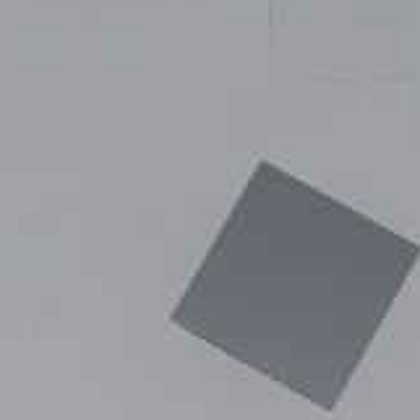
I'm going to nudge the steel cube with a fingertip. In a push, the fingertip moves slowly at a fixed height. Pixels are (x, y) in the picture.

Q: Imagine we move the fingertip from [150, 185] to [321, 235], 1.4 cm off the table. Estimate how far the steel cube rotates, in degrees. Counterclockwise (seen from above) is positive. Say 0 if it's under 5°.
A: -42
